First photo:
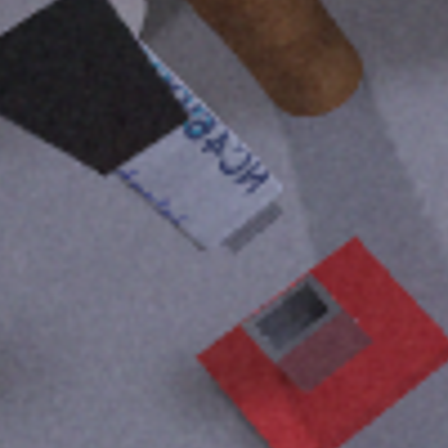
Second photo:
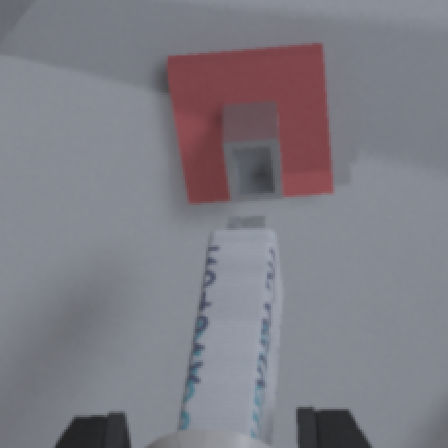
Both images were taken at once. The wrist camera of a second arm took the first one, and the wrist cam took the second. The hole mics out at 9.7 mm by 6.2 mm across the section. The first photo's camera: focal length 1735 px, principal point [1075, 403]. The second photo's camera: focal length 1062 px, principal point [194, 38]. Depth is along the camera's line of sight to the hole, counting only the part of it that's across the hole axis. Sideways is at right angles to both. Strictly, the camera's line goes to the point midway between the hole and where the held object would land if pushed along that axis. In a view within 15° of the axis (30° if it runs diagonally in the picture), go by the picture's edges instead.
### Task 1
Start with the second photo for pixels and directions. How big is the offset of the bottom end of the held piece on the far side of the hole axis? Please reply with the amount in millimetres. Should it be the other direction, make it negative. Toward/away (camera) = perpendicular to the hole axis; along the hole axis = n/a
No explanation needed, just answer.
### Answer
-5

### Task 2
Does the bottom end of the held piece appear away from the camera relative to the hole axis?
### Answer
no

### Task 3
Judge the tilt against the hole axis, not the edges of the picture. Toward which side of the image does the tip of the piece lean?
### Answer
Right

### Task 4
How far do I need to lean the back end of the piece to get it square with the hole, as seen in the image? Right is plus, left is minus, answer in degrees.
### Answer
6°
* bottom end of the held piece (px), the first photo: [249, 223]
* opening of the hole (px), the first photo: [292, 317]
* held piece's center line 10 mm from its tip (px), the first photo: [207, 183]
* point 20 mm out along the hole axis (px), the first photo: [227, 252]
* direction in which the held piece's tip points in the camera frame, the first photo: [0.14, 0.44, 0.89]
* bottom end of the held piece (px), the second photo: [250, 237]
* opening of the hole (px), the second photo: [253, 171]
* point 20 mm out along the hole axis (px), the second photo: [255, 254]
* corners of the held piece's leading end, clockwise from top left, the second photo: [229, 217], [264, 216], [271, 258], [236, 258]
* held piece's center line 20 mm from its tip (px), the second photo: [237, 346]
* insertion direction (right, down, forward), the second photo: [0.04, -0.52, 0.85]
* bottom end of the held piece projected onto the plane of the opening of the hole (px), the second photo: [249, 147]
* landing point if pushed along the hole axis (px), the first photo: [318, 295]

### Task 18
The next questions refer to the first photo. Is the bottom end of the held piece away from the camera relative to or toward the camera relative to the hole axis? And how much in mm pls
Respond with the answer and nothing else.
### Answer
0 mm
